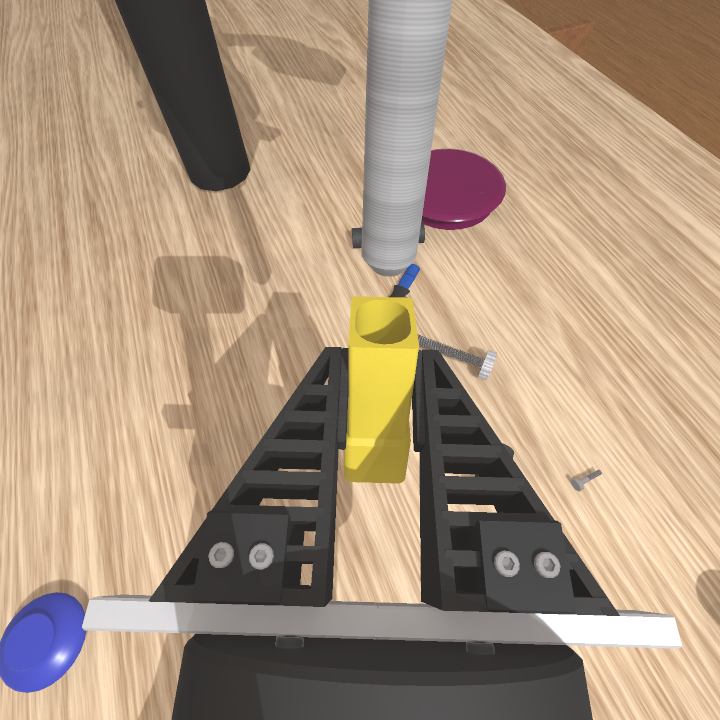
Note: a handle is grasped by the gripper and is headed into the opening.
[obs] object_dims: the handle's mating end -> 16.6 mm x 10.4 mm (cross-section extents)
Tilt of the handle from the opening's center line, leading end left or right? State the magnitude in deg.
1° left

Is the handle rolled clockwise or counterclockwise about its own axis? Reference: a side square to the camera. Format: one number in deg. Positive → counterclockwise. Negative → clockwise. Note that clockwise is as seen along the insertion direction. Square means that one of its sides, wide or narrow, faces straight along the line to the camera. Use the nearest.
-4

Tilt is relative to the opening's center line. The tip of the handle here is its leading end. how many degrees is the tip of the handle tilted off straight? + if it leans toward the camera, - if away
-8°

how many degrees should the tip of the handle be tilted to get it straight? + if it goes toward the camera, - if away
+8°

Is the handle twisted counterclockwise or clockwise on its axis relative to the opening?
clockwise

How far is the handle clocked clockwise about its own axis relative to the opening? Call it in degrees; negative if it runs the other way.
8

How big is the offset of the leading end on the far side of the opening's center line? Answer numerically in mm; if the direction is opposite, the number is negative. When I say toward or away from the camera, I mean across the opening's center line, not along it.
-20

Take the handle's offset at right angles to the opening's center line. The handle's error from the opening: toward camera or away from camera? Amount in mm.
Toward camera, 20 mm.
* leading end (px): [389, 261]
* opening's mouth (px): [382, 320]
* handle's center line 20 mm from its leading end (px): [398, 159]
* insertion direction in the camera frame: [-0.02, 0.76, 0.65]
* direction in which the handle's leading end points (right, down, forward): [-0.02, 0.67, 0.74]
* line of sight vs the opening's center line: 55°
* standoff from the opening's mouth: 28 mm
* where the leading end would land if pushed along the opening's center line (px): [382, 367]
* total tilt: 8°
